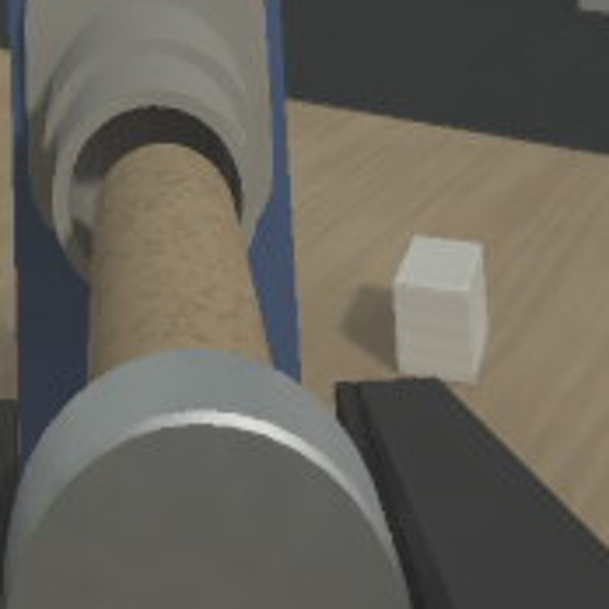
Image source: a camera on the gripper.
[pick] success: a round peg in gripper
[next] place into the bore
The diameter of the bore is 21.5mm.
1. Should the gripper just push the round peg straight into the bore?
Yes. It's lined up and straight, so guide it straight in.
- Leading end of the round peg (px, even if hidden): (163, 214)
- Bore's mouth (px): (155, 199)
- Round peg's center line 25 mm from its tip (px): (173, 312)
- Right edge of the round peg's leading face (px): (220, 209)
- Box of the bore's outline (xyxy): [68, 106, 242, 294]
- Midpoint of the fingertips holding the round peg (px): (176, 426)
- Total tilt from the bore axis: 0°
